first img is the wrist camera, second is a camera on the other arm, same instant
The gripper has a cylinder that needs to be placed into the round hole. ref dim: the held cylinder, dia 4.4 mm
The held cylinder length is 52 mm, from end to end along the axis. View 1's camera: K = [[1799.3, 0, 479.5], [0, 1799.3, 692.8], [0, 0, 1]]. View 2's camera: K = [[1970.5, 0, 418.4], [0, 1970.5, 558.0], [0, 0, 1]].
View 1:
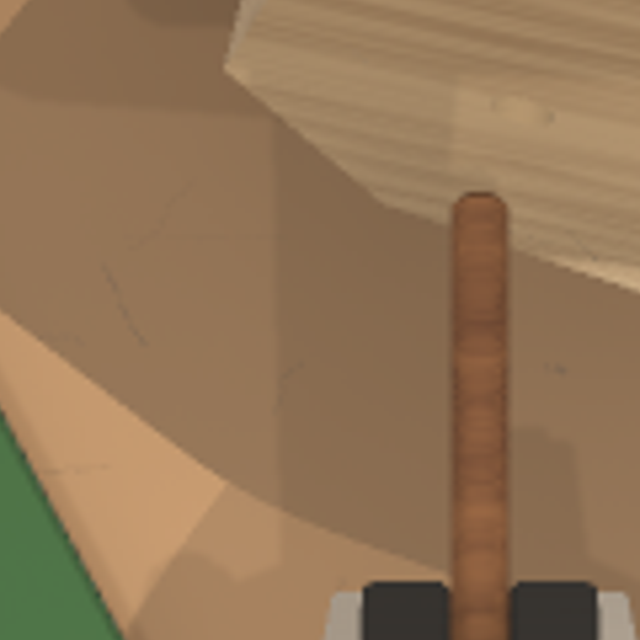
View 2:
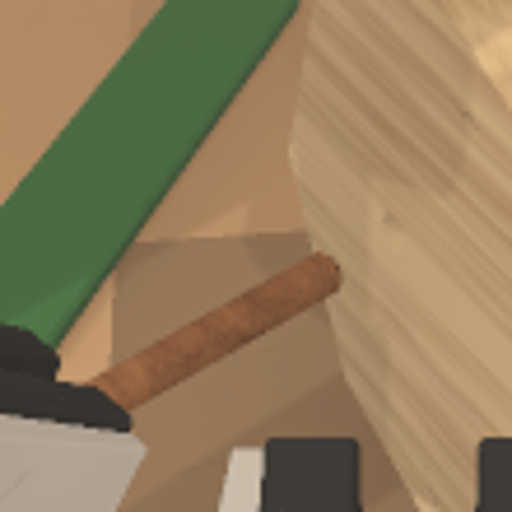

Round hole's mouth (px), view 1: (521, 111)
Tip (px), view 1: (479, 198)
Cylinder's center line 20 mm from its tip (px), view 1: (479, 455)
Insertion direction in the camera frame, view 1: [0.23, -0.97, 0.06]
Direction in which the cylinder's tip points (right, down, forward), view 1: [0.00, -1.00, 0.07]
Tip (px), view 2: (331, 269)
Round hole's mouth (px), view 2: (394, 235)
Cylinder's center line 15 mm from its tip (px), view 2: (214, 336)
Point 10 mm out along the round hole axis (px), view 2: (305, 267)
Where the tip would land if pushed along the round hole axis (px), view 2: (386, 249)
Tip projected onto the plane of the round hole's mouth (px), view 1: (498, 121)

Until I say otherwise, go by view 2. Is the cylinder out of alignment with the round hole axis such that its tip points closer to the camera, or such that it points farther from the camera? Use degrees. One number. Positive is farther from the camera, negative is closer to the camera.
10

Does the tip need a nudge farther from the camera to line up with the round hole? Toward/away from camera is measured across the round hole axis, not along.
No

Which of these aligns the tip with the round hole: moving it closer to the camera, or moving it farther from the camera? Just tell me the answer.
Closer

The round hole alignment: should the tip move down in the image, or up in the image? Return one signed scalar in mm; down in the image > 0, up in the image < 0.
-1.0

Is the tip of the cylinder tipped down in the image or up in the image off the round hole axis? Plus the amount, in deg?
8° up

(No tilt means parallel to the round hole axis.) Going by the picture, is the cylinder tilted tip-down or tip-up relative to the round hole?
tip-up

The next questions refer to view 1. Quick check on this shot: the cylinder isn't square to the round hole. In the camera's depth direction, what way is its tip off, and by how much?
Away from the camera, 2°

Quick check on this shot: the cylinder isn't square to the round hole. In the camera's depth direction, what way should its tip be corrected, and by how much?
Toward the camera, 2°
